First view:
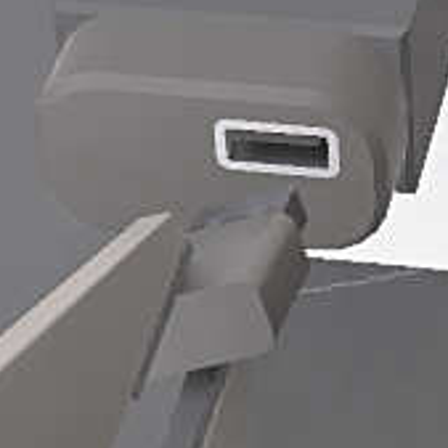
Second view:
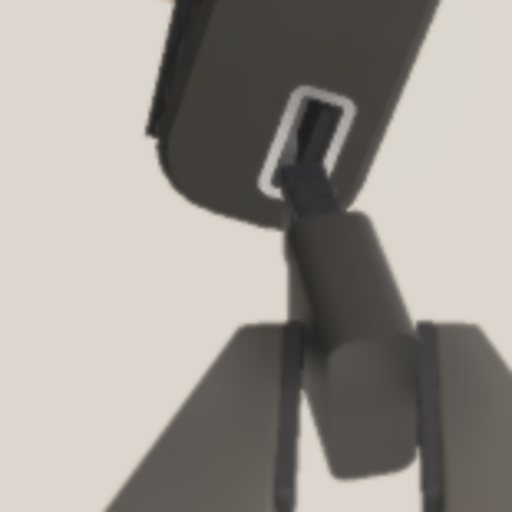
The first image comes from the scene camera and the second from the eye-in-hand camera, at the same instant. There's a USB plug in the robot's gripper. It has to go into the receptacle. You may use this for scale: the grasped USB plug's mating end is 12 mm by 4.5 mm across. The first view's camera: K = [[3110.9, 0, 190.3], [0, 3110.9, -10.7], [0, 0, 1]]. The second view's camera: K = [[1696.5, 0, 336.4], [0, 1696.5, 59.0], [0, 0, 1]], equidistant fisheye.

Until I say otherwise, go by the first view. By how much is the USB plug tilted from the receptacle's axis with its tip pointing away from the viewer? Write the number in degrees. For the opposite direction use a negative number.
+14.1

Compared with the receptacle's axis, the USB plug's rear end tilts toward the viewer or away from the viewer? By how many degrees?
toward, 14.1°

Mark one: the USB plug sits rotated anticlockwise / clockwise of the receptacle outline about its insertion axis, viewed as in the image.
anticlockwise
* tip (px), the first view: [253, 214]
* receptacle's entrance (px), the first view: [276, 148]
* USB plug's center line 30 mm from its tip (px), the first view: [189, 329]
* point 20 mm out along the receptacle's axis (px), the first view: [238, 256]
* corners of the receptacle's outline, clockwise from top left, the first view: [224, 127], [327, 136], [329, 169], [226, 160]
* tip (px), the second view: [302, 208]
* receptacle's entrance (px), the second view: [306, 147]
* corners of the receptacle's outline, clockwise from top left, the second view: [303, 94], [345, 107], [309, 197], [268, 185]
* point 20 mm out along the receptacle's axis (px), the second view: [300, 248]
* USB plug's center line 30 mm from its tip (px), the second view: [372, 405]
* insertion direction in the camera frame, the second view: [0.01, -0.47, 0.88]
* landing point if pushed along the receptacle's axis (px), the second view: [306, 147]
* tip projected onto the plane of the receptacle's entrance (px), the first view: [277, 148]
